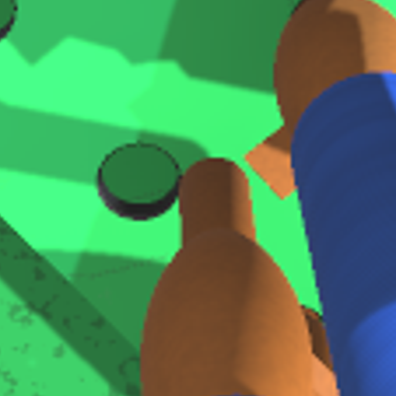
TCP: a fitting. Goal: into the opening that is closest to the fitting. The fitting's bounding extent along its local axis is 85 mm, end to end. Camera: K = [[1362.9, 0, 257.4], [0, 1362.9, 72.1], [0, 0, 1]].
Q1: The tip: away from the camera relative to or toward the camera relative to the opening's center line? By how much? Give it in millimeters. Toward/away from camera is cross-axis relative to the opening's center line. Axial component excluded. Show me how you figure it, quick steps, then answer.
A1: Tip at [214, 187], opening at [139, 182]
Gap along the axis ≈ 2.8 mm
Pushed straight in, it lands at [213, 175]
Its miss has a component of 5.3 px toward the camera
Scale that way ≈ 9.64 px/mm
Offset = 5.3 / 9.64 = 0.5 mm
Final answer: 0.5 mm toward

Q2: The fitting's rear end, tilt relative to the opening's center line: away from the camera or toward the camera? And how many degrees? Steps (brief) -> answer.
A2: If it were straight, the fitting would be seen about 25° from end-on
It's seen about 25° from end-on
Its rear end leans 25 - 25 = 0°
Final answer: 0°

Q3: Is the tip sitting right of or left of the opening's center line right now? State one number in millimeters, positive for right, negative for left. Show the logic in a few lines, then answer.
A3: Tip at [214, 187], opening at [139, 182]
Gap along the axis ≈ 2.8 mm
Pushed straight in, it lands at [213, 175]
Its miss has a component of 74.6 px right
Scale that way ≈ 10.56 px/mm
Offset = 74.6 / 10.56 = 7.1 mm
Final answer: 7.1
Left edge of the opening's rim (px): [99, 182]
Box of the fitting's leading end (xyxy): [179, 155, 249, 219]
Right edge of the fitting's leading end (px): [249, 187]
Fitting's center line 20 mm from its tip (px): [221, 292]
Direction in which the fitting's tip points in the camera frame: [-0.06, -0.34, 0.94]
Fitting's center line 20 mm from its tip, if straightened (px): [222, 293]
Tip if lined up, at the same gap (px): [138, 194]
